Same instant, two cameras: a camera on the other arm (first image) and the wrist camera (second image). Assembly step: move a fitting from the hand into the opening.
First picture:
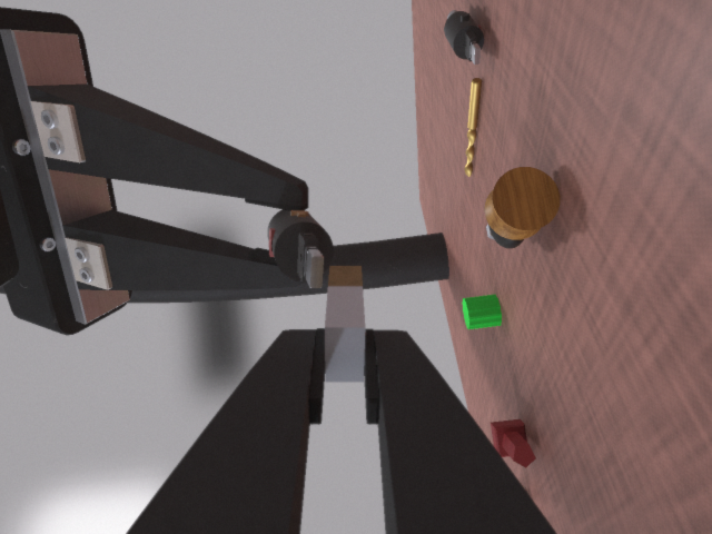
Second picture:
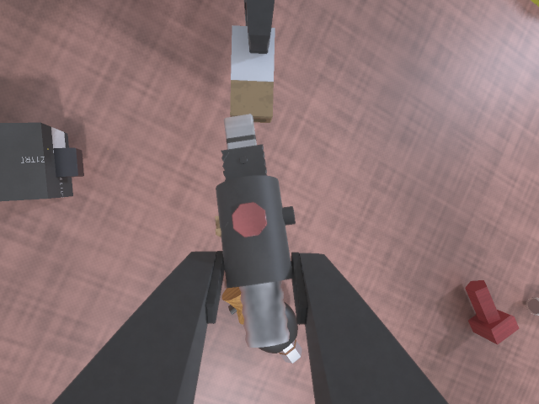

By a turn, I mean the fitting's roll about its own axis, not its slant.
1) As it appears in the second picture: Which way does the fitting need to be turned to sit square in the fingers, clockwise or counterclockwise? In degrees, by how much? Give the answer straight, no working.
4° clockwise
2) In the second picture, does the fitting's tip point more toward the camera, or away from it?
away
